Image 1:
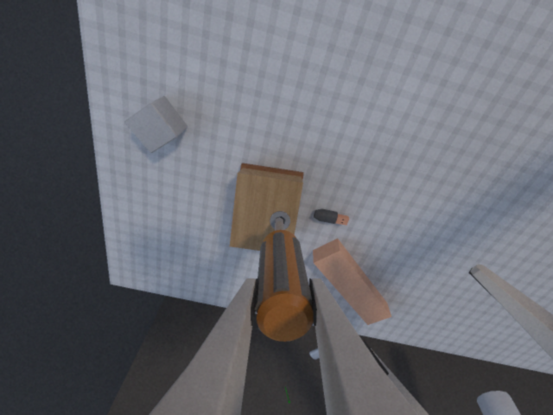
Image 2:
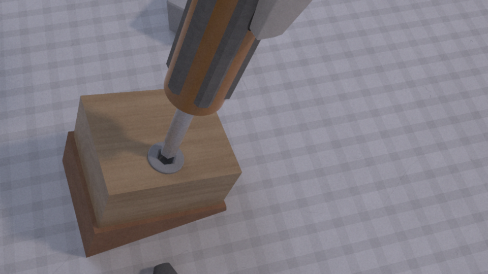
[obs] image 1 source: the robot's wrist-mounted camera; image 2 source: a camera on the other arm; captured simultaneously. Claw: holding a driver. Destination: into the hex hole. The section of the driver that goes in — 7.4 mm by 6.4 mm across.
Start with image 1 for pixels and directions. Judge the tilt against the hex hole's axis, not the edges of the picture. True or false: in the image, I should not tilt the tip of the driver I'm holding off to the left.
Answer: True
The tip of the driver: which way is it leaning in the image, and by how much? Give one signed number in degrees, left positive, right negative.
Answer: 2°
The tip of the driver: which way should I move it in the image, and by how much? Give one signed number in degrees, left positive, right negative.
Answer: -2°
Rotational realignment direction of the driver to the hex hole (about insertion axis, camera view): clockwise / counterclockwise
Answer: clockwise
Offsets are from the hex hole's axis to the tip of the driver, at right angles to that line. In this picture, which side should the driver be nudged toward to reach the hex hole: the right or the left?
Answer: It should be nudged toward the right.
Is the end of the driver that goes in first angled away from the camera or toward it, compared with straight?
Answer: toward
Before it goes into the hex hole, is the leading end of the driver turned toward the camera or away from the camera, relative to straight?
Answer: toward
